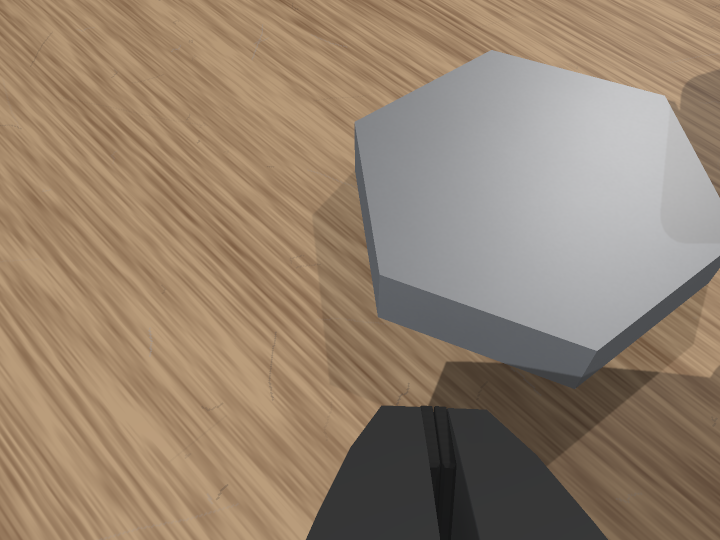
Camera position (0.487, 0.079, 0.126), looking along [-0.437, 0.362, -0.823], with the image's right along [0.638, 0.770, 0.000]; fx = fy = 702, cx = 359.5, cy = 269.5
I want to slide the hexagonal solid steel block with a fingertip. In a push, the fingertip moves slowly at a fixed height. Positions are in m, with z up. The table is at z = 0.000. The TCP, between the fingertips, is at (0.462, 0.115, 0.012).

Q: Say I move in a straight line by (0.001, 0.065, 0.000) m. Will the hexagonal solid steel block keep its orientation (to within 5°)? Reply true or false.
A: false

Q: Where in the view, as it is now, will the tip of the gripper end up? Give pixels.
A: (671, 253)

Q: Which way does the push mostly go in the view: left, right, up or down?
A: right

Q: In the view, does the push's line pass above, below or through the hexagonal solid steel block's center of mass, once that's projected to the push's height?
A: Below it

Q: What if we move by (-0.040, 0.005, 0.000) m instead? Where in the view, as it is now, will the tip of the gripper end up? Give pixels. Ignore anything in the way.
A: (307, 278)

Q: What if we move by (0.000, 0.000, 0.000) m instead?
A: (431, 446)

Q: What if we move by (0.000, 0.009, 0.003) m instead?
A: (469, 408)
